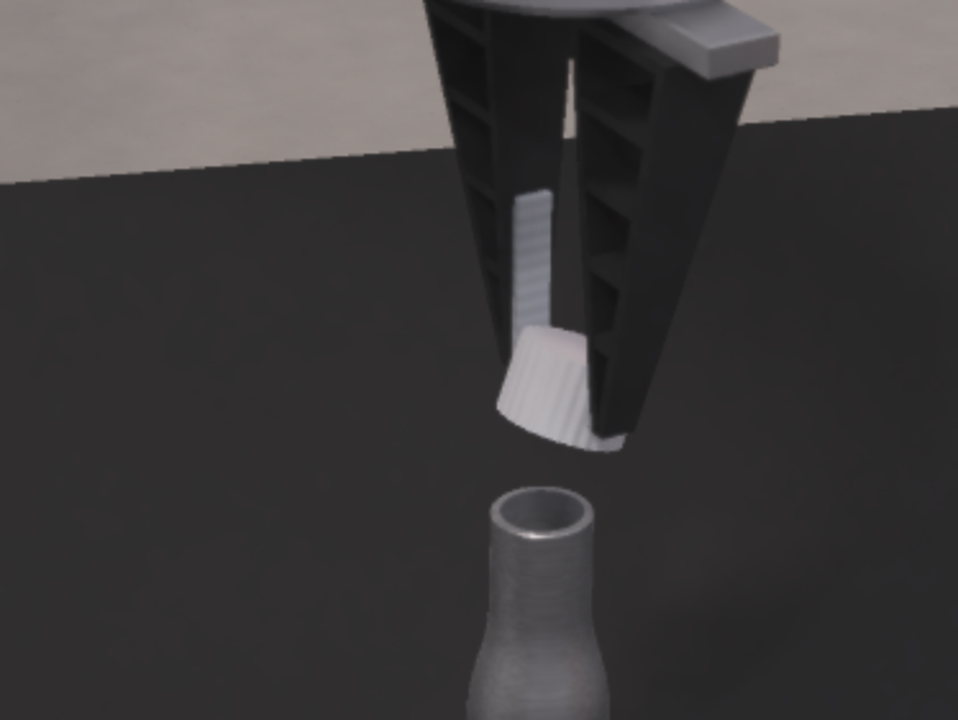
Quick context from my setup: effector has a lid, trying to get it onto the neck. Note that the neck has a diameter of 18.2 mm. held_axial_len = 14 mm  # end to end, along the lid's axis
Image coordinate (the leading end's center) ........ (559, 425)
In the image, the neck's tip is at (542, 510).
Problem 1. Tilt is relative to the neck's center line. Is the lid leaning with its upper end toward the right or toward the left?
Its upper end is leaning toward the right.

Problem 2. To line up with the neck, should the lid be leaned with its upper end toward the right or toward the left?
Its upper end should be leaned toward the left.

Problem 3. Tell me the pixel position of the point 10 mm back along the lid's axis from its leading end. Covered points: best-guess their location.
(577, 372)

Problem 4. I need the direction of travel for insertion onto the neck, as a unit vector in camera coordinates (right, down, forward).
[-0.04, 0.93, 0.36]

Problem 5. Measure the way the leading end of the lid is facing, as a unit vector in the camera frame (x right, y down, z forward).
[-0.32, 0.94, 0.11]

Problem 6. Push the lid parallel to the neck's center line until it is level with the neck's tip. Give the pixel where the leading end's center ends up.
(557, 506)

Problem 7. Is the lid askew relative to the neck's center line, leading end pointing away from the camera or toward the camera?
toward

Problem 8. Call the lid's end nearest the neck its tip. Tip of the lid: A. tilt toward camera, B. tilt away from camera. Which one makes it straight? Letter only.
B

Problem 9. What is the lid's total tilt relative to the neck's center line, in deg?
22 deg
